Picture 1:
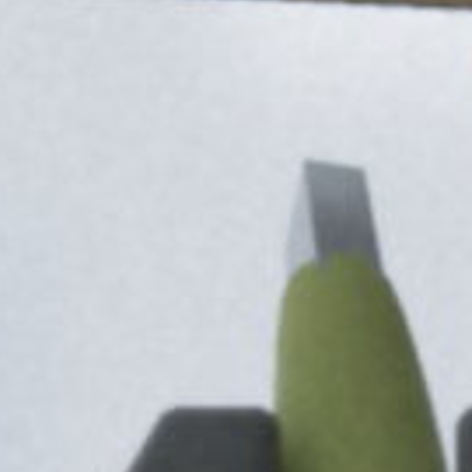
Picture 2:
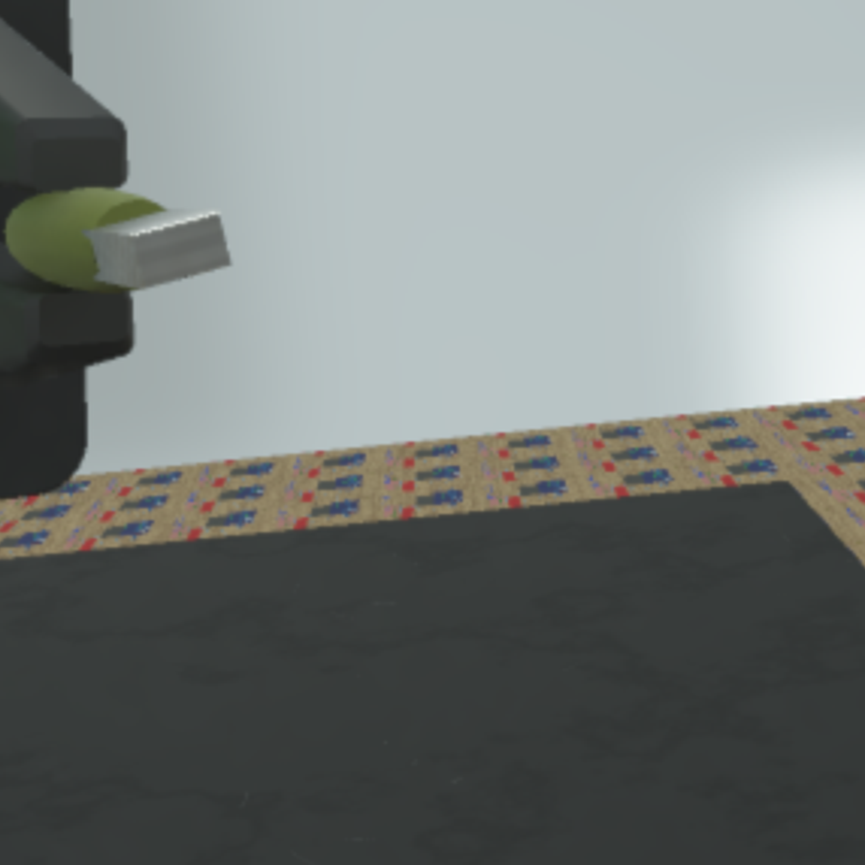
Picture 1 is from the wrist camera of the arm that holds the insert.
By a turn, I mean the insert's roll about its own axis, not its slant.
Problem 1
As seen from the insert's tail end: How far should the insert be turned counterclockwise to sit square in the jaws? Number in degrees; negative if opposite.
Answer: 11.7
